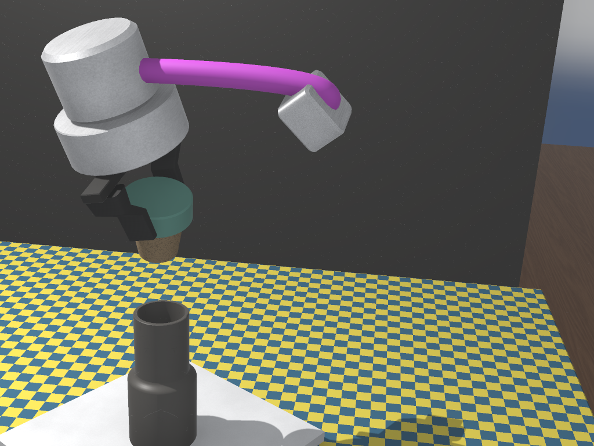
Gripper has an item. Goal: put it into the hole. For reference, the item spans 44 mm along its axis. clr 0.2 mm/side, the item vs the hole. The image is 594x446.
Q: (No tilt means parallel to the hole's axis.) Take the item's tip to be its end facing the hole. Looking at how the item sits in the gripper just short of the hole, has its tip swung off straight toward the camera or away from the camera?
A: Its tip has swung 18° away from the camera.

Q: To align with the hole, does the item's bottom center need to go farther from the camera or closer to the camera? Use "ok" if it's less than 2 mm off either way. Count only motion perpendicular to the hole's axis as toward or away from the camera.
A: ok

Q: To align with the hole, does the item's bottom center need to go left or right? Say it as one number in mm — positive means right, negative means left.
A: +1.4
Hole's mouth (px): x=161, y=312
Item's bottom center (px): x=158, y=250
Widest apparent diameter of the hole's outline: 49 px
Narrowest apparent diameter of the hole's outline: 22 px
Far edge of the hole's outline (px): x=161, y=301
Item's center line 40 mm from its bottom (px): x=156, y=201
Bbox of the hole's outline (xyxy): [136, 301, 185, 323]
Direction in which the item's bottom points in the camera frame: [-0.08, 0.79, 0.61]
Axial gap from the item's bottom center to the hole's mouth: 45.4 mm
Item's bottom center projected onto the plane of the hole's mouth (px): x=159, y=312
